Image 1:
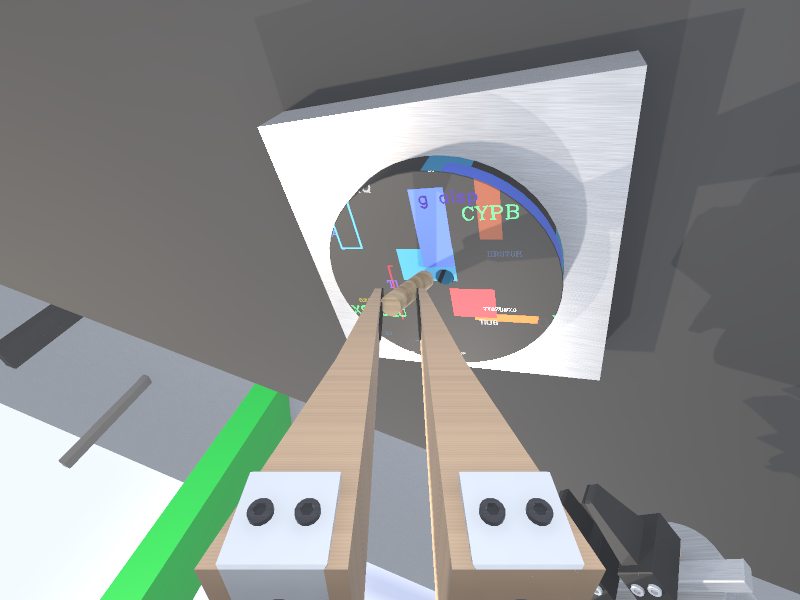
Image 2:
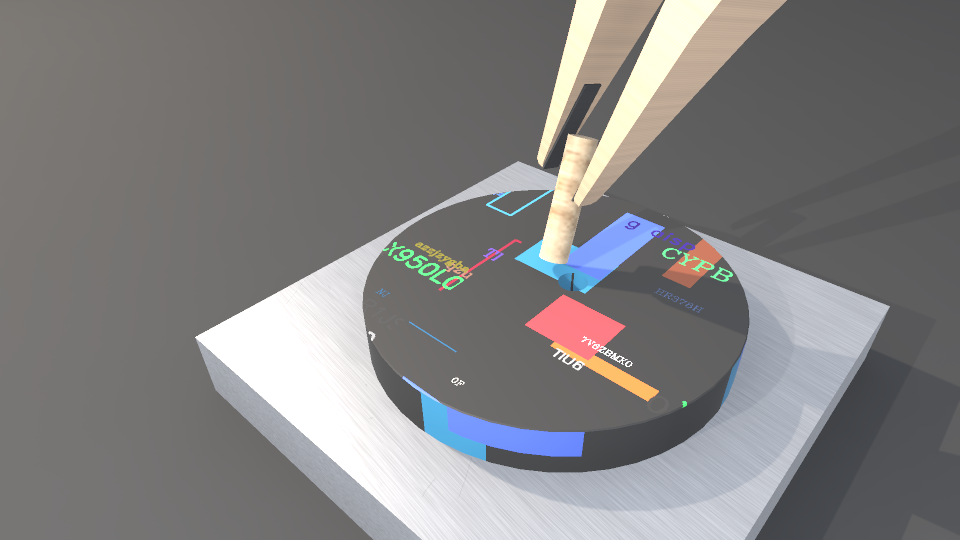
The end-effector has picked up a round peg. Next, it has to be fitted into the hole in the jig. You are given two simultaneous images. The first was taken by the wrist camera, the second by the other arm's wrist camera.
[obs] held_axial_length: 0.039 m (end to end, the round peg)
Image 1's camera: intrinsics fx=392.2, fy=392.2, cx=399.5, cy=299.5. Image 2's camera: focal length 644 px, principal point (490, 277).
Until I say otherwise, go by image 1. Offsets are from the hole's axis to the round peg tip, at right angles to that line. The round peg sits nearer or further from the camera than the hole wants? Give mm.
Further, 3 mm.
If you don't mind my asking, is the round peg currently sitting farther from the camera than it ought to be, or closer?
farther
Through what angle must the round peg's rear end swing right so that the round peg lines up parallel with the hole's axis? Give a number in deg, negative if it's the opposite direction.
+12
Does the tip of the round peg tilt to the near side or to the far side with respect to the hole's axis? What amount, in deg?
18 deg to the far side
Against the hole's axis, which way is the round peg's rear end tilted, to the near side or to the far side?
near side
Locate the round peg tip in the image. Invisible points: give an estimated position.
(424, 279)
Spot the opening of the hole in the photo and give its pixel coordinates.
(444, 277)
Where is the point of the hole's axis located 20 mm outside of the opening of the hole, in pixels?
(434, 303)
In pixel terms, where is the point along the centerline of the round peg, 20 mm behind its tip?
(408, 291)
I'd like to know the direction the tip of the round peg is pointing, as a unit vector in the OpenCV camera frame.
[0.41, -0.32, 0.85]
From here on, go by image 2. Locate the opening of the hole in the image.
(572, 281)
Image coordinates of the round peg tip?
(553, 258)
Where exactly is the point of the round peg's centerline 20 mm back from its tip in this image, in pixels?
(568, 197)
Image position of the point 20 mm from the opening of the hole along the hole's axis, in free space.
(577, 227)
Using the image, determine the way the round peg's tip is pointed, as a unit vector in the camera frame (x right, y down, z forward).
[-0.20, 0.93, 0.32]
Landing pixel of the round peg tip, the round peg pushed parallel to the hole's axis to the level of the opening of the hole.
(552, 268)
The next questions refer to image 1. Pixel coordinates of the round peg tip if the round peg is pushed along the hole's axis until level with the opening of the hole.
(426, 274)
